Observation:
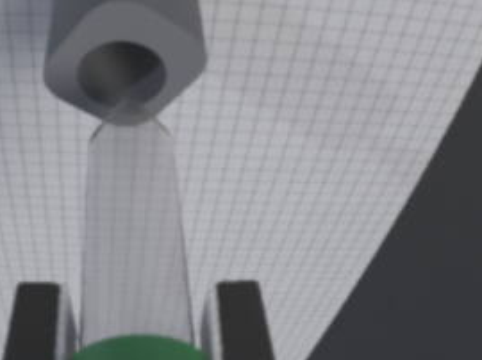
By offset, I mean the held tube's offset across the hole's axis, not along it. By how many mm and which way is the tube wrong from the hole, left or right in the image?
2.2 mm right

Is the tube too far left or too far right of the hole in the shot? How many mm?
Right, 2.2 mm

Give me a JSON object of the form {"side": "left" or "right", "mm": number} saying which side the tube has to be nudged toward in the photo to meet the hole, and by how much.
{"side": "left", "mm": 2.2}

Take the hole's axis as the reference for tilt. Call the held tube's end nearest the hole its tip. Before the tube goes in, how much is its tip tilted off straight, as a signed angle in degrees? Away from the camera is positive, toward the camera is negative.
+9.0°

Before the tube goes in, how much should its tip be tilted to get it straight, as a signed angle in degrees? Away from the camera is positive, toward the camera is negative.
-9.0°

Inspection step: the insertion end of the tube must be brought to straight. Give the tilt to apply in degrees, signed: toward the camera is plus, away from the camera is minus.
9.0°

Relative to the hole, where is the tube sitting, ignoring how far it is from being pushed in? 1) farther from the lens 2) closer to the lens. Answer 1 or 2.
1

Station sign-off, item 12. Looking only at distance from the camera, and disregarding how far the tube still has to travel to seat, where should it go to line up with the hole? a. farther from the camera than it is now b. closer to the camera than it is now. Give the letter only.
b
